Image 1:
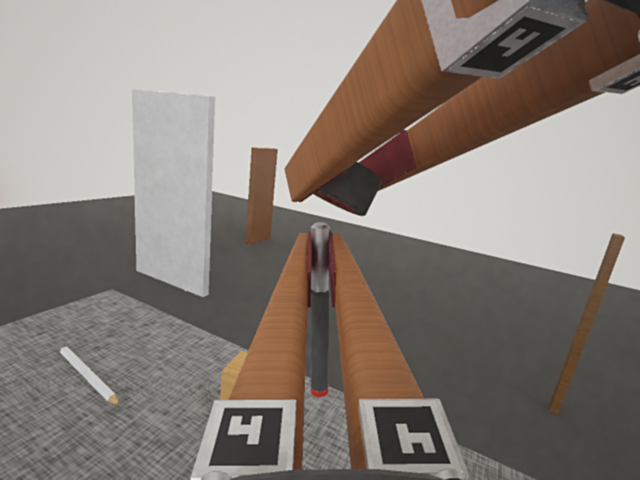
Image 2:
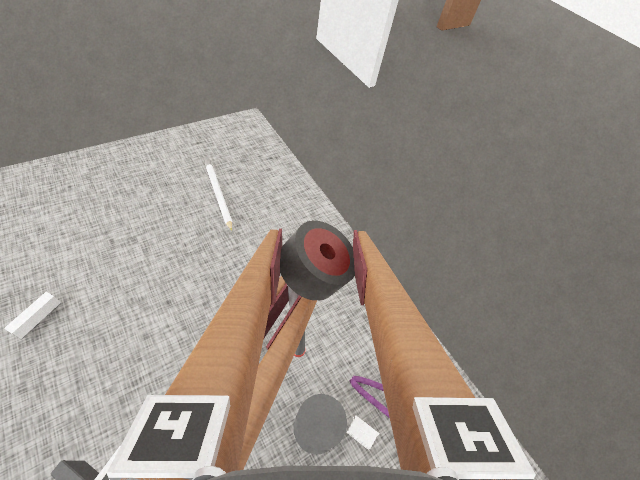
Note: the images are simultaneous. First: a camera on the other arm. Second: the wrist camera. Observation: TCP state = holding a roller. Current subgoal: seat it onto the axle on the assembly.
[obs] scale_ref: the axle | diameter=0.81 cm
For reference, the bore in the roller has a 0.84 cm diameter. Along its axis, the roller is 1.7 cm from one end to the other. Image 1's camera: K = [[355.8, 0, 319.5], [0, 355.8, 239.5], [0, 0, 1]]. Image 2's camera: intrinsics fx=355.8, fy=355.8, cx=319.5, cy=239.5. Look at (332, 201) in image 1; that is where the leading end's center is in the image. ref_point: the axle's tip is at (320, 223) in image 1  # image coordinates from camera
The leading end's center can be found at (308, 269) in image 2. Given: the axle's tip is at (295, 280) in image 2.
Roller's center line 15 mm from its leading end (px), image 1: (346, 171)
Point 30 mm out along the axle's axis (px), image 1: (320, 156)
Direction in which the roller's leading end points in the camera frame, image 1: [-0.44, 0.90, 0.00]
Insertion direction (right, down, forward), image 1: [-0.01, 0.96, 0.29]
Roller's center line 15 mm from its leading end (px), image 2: (324, 253)
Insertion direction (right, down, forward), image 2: [-0.03, 0.63, 0.78]
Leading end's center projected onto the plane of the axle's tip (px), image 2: (307, 280)
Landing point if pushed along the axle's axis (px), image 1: (331, 222)
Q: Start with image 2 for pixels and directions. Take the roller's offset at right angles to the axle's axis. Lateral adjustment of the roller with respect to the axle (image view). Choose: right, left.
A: Left
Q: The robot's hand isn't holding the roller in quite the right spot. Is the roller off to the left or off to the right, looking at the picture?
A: It's off to the right.
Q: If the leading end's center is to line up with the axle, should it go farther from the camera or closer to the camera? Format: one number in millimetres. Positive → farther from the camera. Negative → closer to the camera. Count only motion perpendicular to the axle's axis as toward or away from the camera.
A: 0.3
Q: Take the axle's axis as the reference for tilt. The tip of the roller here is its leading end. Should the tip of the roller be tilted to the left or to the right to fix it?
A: The tip should be tilted to the right.
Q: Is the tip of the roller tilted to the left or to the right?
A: The tip is tilted to the left.
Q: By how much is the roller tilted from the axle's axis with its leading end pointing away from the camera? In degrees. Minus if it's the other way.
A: 2.0
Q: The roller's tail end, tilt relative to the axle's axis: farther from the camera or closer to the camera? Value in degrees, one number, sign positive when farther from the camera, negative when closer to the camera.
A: -2.0
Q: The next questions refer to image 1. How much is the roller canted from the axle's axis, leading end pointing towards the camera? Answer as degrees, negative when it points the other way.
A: 16.9
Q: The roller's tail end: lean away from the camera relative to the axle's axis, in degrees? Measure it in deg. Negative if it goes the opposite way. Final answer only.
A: 16.9
